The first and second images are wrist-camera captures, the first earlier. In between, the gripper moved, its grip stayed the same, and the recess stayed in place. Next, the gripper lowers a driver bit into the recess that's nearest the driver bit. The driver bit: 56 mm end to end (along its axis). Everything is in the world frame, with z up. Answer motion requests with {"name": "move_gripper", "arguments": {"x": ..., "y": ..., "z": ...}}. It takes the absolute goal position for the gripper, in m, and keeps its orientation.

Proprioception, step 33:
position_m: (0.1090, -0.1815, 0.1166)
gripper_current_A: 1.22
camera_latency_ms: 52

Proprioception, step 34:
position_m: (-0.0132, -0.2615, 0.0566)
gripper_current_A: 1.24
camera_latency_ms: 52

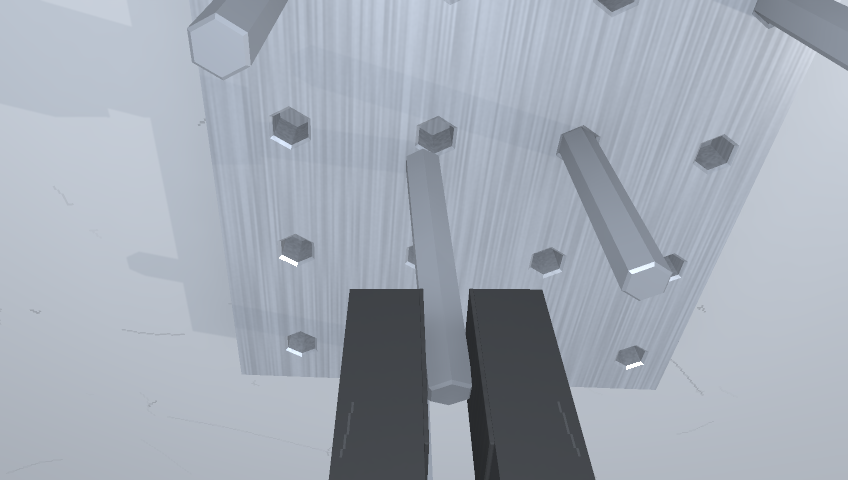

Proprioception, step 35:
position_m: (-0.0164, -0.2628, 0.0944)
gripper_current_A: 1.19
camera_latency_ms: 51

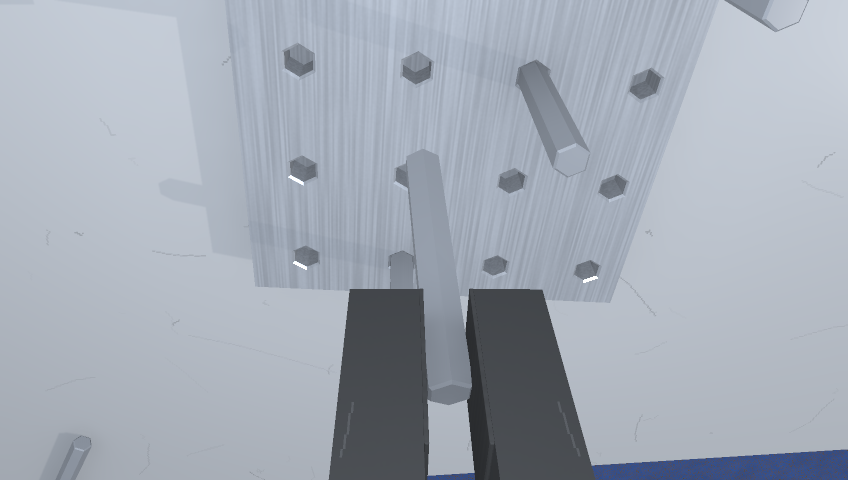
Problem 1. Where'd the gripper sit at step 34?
(-0.0132, -0.2615, 0.0566)
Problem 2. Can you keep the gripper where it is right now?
{"name": "move_gripper", "arguments": {"x": -0.0164, "y": -0.2628, "z": 0.0944}}
